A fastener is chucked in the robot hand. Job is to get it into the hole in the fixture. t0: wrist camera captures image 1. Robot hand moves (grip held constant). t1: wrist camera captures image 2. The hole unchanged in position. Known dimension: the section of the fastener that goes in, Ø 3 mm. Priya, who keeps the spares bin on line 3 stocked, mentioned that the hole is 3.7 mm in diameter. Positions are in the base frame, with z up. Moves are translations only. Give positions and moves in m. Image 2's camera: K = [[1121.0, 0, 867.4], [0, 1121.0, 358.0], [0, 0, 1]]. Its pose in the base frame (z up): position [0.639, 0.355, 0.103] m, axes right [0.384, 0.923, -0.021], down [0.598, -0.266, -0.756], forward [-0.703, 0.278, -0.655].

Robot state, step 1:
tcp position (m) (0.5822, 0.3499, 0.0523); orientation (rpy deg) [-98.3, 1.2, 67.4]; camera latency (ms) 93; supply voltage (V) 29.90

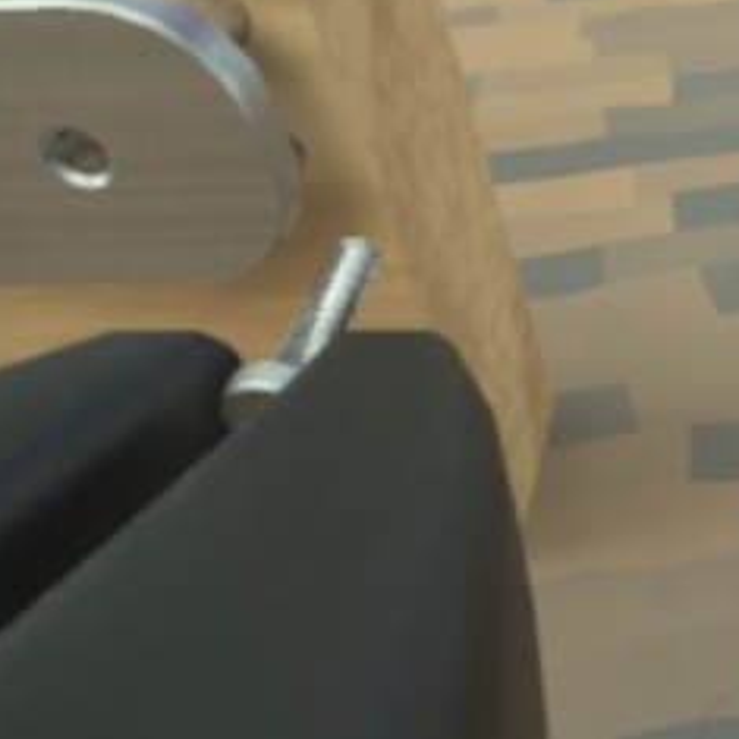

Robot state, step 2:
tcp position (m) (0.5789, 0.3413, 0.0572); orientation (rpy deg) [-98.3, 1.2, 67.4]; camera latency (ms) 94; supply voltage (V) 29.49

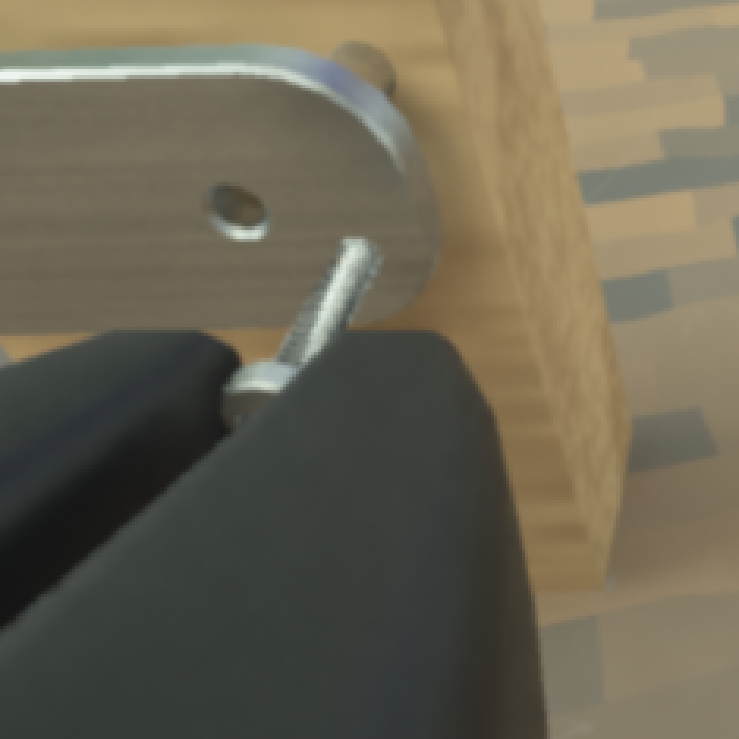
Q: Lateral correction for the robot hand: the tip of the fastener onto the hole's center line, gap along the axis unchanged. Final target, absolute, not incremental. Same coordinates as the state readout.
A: (0.5750, 0.3313, 0.0574)

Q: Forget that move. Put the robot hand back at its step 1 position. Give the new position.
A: (0.5822, 0.3499, 0.0523)
